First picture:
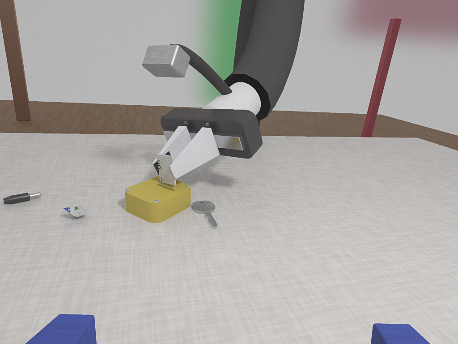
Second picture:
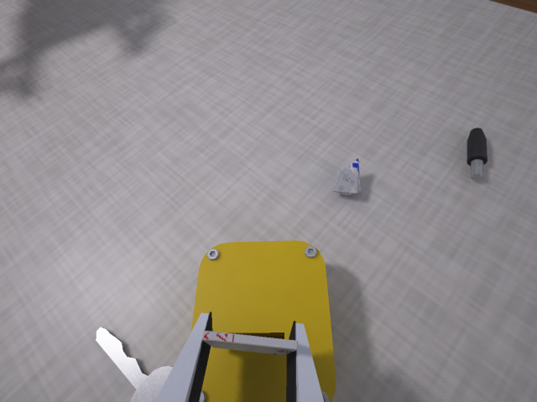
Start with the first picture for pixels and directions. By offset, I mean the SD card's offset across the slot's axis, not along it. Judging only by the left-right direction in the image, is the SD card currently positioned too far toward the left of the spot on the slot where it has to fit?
No
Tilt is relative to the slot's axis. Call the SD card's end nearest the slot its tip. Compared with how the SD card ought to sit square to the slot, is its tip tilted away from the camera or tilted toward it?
Toward it
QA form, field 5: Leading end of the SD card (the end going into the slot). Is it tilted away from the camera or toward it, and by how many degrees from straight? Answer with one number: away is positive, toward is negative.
-5.9°
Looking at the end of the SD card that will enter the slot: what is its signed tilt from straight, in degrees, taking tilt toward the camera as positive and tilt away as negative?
5.9°
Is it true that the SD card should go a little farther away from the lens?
No
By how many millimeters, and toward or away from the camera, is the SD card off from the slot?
3.0 mm away from the camera.
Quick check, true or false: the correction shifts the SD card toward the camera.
True
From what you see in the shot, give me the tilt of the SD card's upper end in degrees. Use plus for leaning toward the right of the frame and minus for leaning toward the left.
-6.3°
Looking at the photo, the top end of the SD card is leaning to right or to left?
left
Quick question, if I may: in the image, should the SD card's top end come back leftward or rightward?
It should come back 6.3° rightward.
